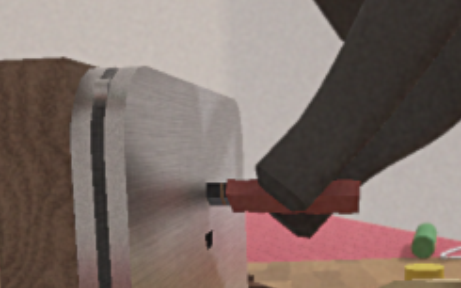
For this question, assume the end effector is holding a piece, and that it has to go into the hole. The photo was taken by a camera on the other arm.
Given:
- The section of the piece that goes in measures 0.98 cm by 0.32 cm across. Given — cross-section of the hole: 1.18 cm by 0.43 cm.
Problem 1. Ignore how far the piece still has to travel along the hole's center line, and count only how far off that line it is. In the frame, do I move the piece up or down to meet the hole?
down
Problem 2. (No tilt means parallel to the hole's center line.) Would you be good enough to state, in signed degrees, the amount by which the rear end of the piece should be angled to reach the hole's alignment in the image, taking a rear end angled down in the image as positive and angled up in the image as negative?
-2°
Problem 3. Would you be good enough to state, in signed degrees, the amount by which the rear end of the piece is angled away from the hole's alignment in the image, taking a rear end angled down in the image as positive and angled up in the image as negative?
+2°
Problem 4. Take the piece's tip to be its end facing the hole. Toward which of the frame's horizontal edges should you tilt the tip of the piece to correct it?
Toward the bottom edge
